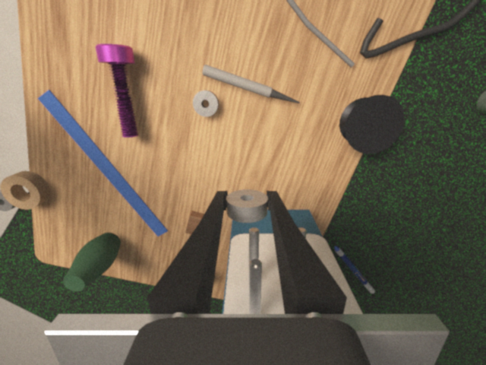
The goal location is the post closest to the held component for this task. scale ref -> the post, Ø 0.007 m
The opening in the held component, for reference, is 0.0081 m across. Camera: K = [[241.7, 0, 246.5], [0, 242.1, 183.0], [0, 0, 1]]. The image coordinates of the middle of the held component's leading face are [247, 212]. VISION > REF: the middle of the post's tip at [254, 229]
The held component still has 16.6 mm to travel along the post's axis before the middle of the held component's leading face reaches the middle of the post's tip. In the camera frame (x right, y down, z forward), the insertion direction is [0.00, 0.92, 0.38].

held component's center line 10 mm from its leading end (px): [247, 197]
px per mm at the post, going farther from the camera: 0.8
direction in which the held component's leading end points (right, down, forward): [0.00, 0.92, 0.38]
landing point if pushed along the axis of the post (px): [247, 234]

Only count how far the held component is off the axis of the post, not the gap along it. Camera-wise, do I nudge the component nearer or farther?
farther

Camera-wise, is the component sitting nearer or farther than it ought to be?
nearer

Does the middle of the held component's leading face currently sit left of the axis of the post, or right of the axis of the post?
left

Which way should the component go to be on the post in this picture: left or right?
right
